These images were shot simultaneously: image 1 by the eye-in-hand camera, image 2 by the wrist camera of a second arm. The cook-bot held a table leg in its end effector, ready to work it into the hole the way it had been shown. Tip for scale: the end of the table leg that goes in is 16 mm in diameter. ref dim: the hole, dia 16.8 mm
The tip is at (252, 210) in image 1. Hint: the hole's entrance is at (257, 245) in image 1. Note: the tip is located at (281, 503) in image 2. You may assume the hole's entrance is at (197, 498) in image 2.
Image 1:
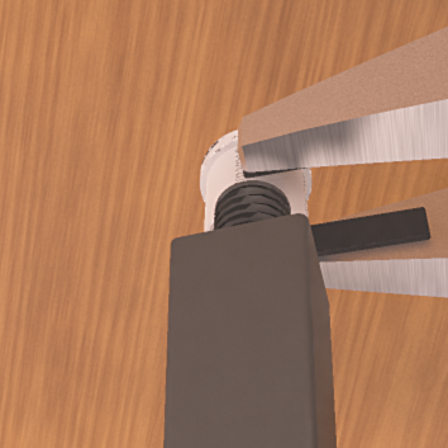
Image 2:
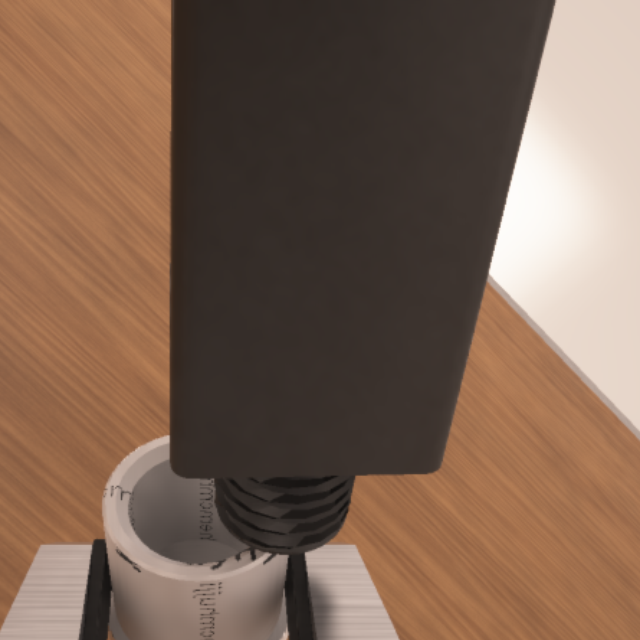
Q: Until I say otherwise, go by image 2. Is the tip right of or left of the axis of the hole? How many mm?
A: 9.8 mm right

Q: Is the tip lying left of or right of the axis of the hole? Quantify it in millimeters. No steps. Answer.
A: 9.8 mm right

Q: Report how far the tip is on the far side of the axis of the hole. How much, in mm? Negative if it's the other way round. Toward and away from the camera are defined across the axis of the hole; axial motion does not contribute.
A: -0.5

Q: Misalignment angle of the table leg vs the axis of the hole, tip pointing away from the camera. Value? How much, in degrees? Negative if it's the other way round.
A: 0
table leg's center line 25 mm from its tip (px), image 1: (253, 298)
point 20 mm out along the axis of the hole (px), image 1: (258, 313)
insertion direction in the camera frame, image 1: [-0.01, -0.78, 0.62]
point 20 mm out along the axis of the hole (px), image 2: (197, 372)
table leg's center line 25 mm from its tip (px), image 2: (299, 337)
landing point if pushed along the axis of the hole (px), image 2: (280, 506)
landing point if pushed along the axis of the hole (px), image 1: (252, 208)
